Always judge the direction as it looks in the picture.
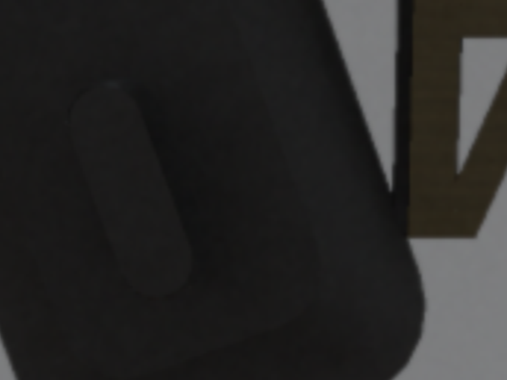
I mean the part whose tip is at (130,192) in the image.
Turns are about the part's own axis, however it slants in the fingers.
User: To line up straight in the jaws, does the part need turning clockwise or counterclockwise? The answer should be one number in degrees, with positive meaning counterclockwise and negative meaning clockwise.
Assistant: -21

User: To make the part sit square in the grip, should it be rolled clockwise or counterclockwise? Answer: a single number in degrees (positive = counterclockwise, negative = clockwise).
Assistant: -21
